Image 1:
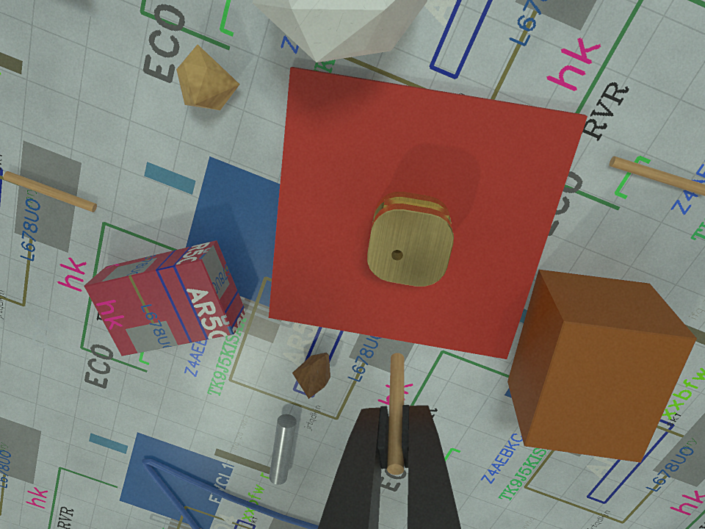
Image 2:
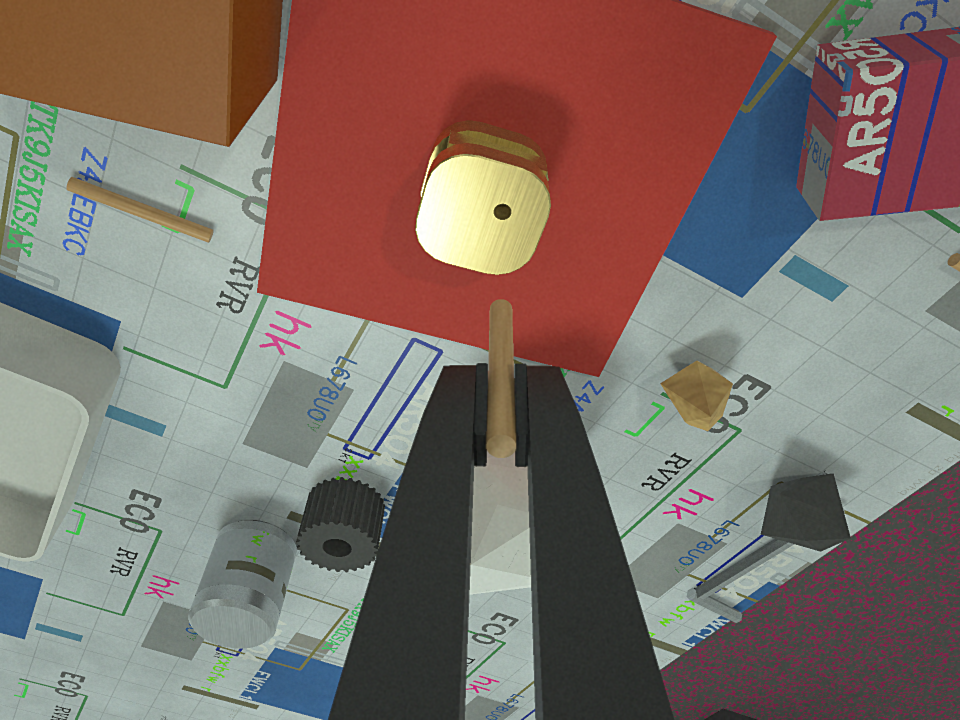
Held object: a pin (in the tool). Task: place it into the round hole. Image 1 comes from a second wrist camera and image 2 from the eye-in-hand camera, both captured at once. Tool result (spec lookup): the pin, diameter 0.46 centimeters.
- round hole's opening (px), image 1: x=397, y=255
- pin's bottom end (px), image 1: x=397, y=358
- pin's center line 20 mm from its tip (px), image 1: x=396, y=402
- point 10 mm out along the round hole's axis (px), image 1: x=396, y=265
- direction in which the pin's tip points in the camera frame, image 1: [0.08, -0.54, 0.84]
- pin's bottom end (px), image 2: x=501, y=309
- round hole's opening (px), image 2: x=502, y=211
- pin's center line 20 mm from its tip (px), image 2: x=501, y=362
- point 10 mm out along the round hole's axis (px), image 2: x=502, y=229
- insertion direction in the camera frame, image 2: [0.03, -0.63, 0.78]
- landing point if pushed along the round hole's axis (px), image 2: x=502, y=177
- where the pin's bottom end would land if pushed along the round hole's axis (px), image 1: x=400, y=276
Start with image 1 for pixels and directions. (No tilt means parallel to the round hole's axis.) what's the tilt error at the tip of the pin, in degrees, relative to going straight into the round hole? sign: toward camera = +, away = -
+7°
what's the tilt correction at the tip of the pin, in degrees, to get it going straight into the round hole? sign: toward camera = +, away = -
-7°
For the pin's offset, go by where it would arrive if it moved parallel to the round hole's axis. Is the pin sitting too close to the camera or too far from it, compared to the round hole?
Too far
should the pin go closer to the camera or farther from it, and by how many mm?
closer to the camera, 10.0 mm
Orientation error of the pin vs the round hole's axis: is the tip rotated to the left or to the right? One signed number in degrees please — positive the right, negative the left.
-1
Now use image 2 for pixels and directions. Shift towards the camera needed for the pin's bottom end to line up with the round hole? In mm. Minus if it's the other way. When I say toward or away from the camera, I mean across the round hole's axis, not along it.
-10.2
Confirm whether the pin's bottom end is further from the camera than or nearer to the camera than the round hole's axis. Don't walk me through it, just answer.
nearer
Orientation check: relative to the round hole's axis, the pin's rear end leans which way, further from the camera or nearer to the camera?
nearer
